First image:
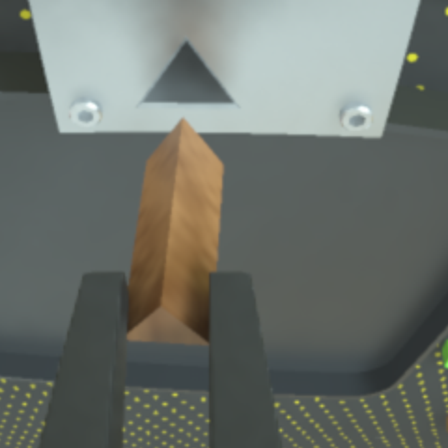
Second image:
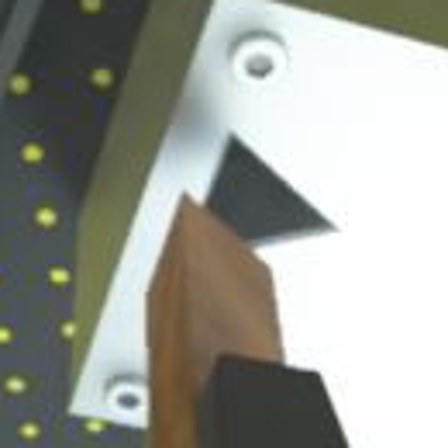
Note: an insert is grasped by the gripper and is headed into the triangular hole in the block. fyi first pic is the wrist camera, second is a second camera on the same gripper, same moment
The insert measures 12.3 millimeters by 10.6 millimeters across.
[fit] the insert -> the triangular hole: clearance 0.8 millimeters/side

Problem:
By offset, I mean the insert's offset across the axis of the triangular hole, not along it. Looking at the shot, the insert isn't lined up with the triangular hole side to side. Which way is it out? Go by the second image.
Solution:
Left
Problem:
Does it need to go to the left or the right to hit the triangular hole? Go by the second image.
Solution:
right
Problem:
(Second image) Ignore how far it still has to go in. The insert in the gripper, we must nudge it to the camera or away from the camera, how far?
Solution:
Away from the camera, 2 mm.
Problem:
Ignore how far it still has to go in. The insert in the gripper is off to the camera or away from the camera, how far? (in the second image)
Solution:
To the camera, 2 mm.
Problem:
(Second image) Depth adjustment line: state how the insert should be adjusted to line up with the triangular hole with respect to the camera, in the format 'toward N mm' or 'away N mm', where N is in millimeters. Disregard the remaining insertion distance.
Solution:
away 2 mm
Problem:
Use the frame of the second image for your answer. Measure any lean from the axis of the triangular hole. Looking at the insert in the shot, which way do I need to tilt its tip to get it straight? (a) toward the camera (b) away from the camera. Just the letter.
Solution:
a
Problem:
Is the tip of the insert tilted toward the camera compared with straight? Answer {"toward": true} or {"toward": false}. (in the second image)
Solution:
{"toward": false}
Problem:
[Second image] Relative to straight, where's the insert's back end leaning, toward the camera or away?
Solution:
It's leaning toward the camera.
